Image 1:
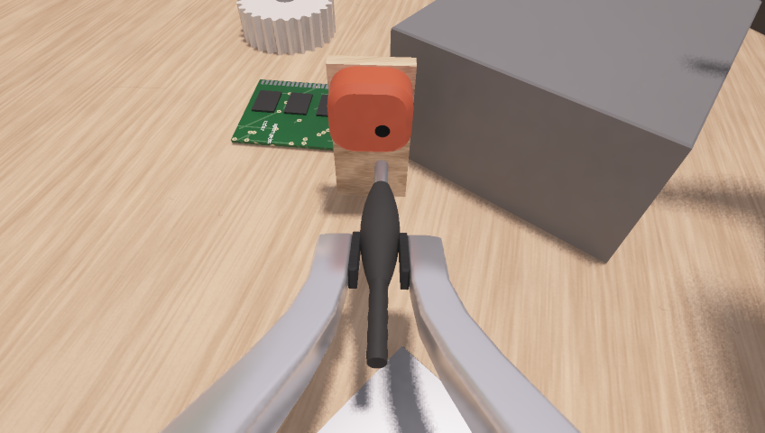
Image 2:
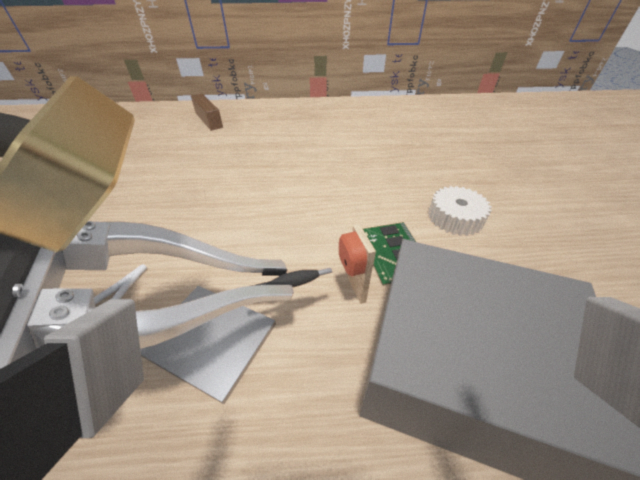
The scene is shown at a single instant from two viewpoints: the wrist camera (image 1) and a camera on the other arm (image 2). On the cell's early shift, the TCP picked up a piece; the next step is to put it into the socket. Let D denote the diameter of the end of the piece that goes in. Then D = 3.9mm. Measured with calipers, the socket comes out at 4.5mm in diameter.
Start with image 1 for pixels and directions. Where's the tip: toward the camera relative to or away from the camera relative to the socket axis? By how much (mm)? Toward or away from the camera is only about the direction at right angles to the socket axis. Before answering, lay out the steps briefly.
Image 1: tip at (381, 164), socket at (382, 131)
Image 2: tip at (331, 270), socket at (345, 262)
Let g be the gap along the axis, d the offset away from image 1's camera, and s the offset to the right in image 1
s ≈ 0.0 mm
In image 1 it looks 9.2 mm out along the axis: 0.63 g + 0.78 d = 9.2
In image 2 it looks 9.9 mm out along the axis: 0.96 g + 0.21 d - 0.17 s = 9.9
Solving: g = 9.4 mm, d = 4.2 mm
So: away, 4.2 mm
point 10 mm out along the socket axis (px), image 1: (381, 154)
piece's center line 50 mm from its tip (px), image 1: (377, 330)
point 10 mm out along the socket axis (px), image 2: (330, 266)
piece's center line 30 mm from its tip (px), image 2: (285, 281)
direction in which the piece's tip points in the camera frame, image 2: [0.96, -0.21, 0.21]
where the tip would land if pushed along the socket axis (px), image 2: (345, 266)
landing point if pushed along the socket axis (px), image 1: (382, 142)
